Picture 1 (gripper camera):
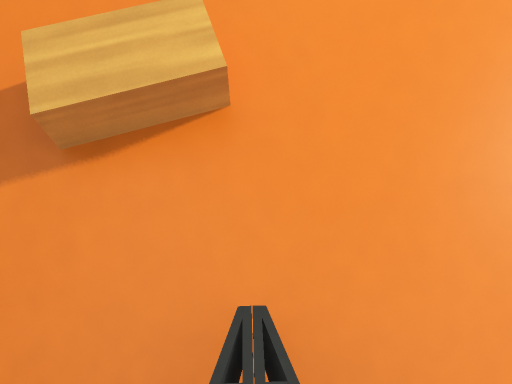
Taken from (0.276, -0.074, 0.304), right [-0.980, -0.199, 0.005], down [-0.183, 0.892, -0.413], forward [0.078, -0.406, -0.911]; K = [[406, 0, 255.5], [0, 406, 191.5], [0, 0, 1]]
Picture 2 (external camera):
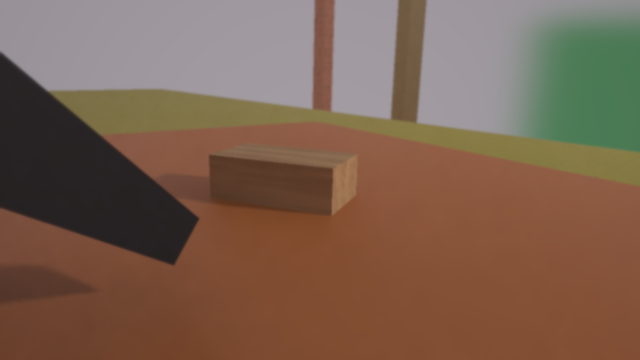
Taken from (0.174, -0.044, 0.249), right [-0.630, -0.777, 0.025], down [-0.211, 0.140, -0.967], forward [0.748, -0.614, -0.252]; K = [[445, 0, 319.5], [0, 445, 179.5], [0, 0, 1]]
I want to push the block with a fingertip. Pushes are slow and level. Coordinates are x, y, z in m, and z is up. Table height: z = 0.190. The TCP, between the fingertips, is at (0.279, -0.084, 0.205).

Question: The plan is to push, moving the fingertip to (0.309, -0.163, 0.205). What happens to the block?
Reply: It slides, and turns counterclockwise by about 20° (seen from above).

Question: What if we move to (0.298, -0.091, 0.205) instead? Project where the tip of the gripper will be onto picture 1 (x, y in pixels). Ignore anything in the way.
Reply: (182, 283)

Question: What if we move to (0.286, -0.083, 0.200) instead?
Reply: (221, 329)

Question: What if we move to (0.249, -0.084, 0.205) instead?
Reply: (378, 354)
